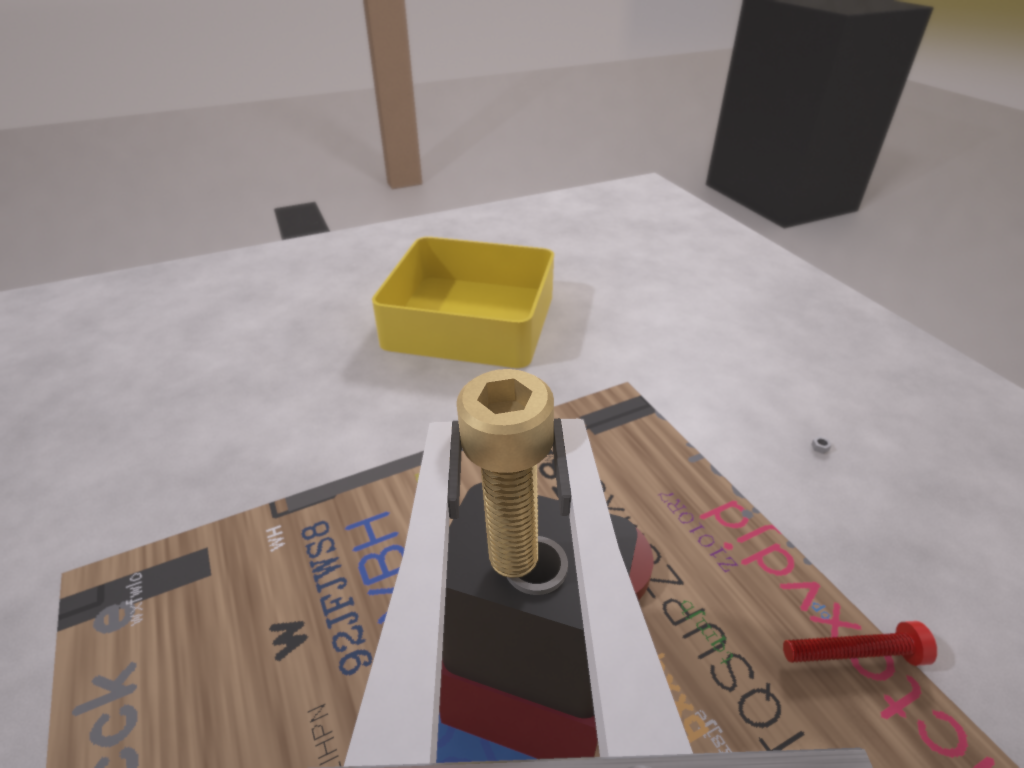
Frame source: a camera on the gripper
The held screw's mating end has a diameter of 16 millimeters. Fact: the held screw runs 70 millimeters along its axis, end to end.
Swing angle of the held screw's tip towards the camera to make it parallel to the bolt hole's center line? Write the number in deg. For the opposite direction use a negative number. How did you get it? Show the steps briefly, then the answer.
Tip at (513,557)
50 mm back along its center line: (507,450)
If it were straight, that would be at (513,448)
The difference has a component of 1.2 px towards the camera
At about 2.63 px/mm, that's 1.2 / 2.63 = 0.5 mm
Its rear end leans asin(0.5 / 50) = 1° that way, so its tip points away from the camera
So: 1

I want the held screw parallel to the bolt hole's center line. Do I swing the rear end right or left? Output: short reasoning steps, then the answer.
Tip at (513,557)
50 mm back along its center line: (507,450)
If it were straight, that would be at (513,448)
The difference has a component of 5.6 px left
At about 3.66 px/mm, that's 5.6 / 3.66 = 1.5 mm
Its rear end leans asin(1.5 / 50) = 2° that way, so its tip points right
So: Right
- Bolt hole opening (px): (536,562)
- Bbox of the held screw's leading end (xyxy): [491, 539, 535, 577]
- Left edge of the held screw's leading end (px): (491,557)
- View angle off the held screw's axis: 34°
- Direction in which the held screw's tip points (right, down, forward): [0.03, 0.77, 0.64]
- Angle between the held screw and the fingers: 90°
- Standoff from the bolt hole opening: 2.7 mm
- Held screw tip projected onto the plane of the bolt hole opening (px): (513,562)
